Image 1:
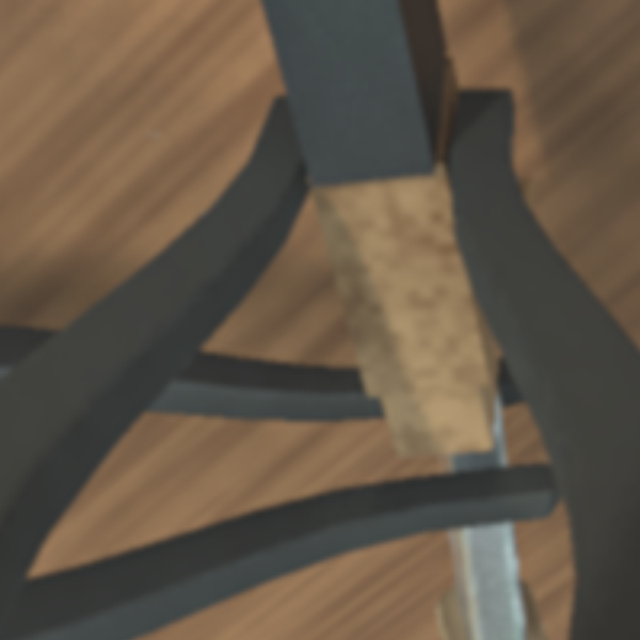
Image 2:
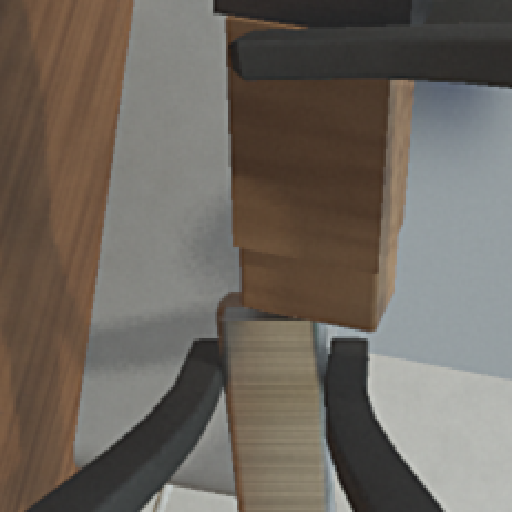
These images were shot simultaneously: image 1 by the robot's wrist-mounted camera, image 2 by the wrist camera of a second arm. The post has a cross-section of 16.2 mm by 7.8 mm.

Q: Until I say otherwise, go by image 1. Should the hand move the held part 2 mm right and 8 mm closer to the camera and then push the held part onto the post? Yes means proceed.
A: No. That move goes the wrong way. Tilt the held part's tail end 4.1° right and 4.6° farther from the camera, pivoting on its leading end. Roll it 13.8° counterclockwise, as seen from its tail end. Move the held part 2 mm right and 8 mm farther from the camera. Then slide it straight on.
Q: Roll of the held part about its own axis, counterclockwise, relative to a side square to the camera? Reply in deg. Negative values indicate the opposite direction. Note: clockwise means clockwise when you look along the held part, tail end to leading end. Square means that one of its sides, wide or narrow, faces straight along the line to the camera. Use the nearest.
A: -12.3
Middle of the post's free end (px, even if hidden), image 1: (459, 361)
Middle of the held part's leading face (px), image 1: (449, 394)
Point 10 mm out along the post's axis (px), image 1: (451, 299)
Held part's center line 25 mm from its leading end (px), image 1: (413, 241)
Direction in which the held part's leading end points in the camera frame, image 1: [0.13, 0.82, 0.55]
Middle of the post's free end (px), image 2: (270, 298)
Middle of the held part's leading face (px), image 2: (318, 299)
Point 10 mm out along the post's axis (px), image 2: (265, 239)
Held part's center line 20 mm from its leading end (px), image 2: (321, 178)
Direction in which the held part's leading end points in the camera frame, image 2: [-0.06, 0.82, 0.58]
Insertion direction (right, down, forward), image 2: [0.01, 0.86, 0.51]
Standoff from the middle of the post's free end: 1 mm
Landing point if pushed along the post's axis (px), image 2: (319, 306)
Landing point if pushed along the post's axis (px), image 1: (450, 402)
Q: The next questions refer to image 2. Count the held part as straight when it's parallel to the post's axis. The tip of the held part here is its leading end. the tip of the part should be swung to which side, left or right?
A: right
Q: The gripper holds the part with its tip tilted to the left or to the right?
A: The tip is tilted to the left.
